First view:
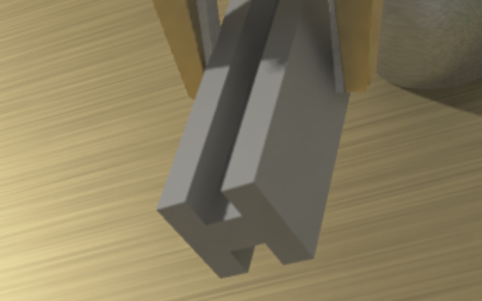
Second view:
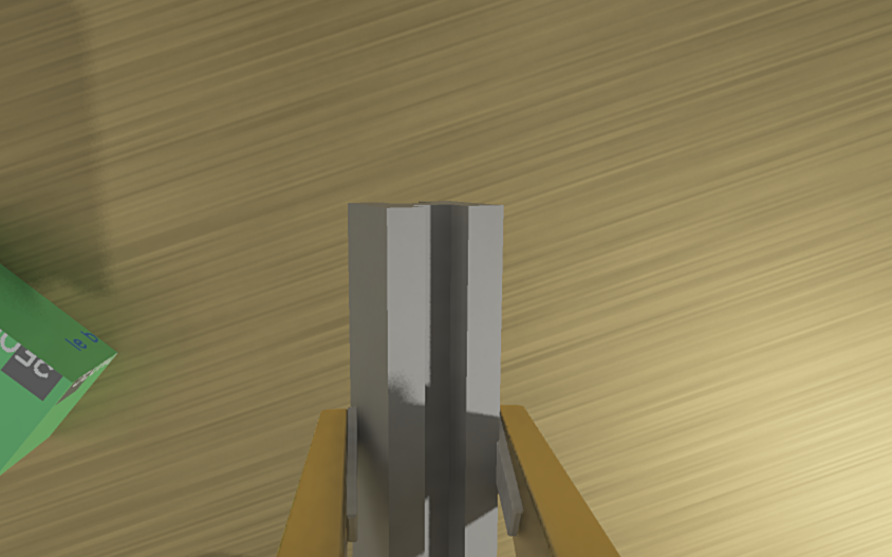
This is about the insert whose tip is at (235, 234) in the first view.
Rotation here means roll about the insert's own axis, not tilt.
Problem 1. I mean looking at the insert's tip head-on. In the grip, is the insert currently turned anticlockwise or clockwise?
Anticlockwise
